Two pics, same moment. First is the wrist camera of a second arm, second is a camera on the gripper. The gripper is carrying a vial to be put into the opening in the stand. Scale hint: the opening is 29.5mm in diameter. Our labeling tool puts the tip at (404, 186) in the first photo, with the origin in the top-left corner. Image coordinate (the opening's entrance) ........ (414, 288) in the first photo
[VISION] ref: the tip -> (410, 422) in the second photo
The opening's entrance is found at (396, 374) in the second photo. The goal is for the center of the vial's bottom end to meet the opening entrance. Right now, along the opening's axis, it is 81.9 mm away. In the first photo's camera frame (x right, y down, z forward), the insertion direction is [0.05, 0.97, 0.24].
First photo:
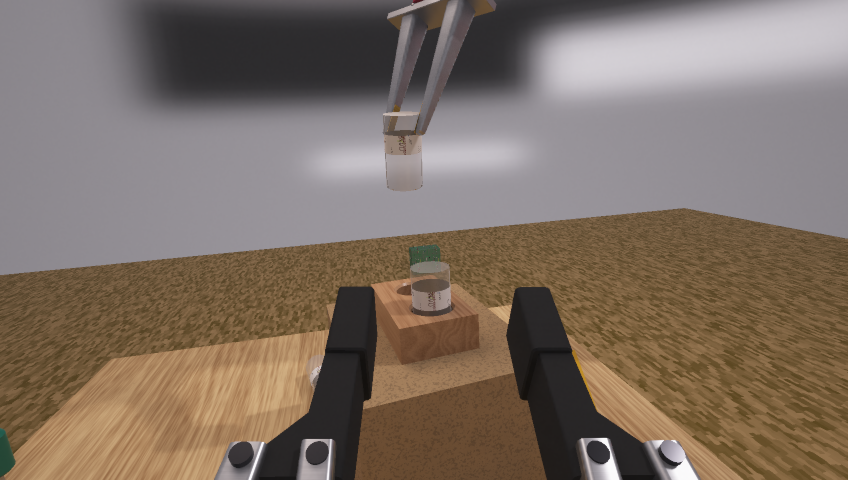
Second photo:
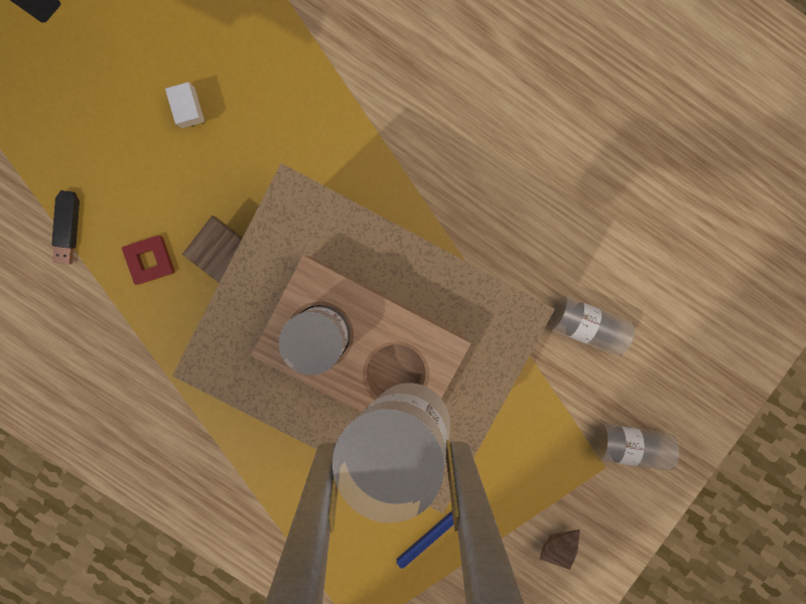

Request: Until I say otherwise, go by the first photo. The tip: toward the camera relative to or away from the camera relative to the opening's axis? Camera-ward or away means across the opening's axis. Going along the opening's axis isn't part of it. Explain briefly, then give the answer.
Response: Tip at (404, 186), opening at (414, 288)
Gap along the axis ≈ 81.9 mm
Pushed straight in, it lands at (411, 286)
Its miss has a component of 1.4 px away from the camera
Scale that way ≈ 0.42 px/mm
Offset = 1.4 / 0.42 = 3.3 mm
=> away
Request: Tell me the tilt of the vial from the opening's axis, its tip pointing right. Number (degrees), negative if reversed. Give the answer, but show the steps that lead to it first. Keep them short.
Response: Tip at (404, 186)
50 mm back along its center line: (402, 119)
If it were straight, that would be at (400, 119)
The difference has a component of 1.7 px right
At about 1.36 px/mm, that's 1.7 / 1.36 = 1.2 mm
Its rear end leans asin(1.2 / 50) = 1° that way, so its tip points left
=> -1
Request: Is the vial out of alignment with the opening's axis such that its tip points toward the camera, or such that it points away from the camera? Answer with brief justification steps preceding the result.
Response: If it were straight, the vial would be seen about 84° from end-on
It's seen about 74° from end-on
Its rear end leans 84 - 74 = 10° toward the camera, so its tip points away from the camera
=> away
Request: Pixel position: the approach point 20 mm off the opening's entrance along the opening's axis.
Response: (413, 264)
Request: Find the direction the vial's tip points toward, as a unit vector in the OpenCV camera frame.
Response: [0.02, 0.92, 0.39]
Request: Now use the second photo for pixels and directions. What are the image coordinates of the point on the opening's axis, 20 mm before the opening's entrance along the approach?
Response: (396, 383)
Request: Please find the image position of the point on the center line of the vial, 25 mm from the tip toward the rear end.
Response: (401, 439)
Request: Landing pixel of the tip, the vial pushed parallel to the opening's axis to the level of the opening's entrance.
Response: (404, 375)
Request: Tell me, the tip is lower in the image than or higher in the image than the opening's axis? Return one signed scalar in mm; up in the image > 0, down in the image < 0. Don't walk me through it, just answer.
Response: -0.4
